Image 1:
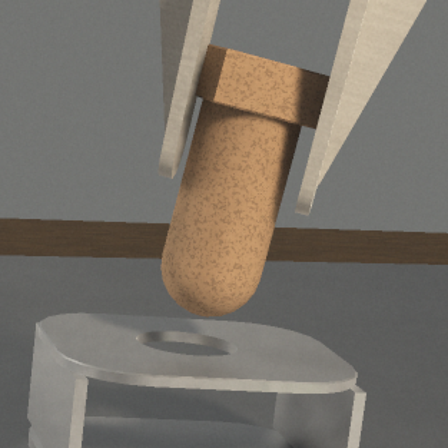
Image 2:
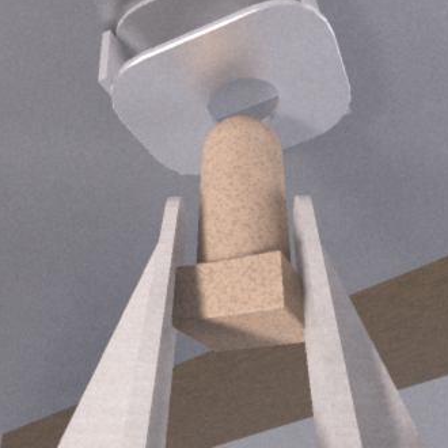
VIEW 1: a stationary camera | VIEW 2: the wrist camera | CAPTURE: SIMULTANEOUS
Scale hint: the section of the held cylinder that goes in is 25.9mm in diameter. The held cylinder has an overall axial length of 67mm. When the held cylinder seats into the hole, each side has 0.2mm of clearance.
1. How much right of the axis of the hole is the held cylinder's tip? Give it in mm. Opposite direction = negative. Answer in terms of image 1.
+2
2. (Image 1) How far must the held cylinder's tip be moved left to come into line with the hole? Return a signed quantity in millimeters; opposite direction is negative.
+2
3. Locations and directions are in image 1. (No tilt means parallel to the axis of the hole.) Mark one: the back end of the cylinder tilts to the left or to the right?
right
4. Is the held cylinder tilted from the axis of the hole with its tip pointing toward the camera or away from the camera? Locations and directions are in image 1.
Toward
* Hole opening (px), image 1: (186, 343)
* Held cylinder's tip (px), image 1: (198, 313)
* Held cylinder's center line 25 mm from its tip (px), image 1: (223, 219)
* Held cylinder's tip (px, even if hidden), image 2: (241, 125)
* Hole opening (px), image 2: (244, 106)
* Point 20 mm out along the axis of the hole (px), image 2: (253, 149)
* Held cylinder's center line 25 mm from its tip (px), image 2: (242, 188)
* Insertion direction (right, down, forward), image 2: [-0.14, -0.72, 0.68]
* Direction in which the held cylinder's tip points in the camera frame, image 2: [-0.01, -0.77, 0.64]
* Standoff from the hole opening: 8 mm
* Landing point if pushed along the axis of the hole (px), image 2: (238, 108)
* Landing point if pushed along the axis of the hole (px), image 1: (195, 343)
